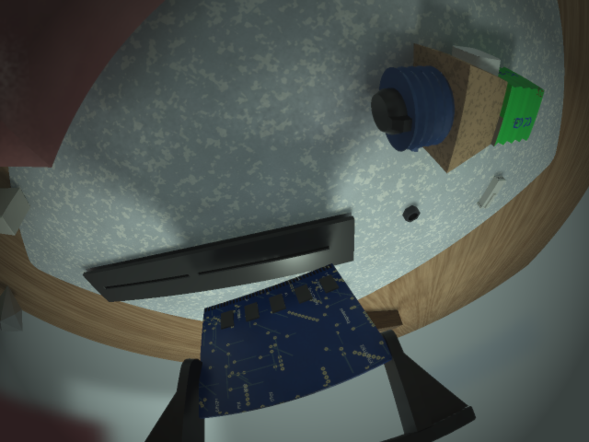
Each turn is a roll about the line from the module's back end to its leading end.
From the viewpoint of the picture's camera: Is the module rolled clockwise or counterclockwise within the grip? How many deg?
Counterclockwise, 5°

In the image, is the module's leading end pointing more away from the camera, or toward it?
Away

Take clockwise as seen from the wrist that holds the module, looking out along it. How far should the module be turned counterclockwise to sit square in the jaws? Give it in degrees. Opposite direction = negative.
-5

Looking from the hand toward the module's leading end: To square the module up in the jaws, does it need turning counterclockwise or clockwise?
Clockwise

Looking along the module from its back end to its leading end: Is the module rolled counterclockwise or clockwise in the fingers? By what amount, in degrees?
Counterclockwise, 5°
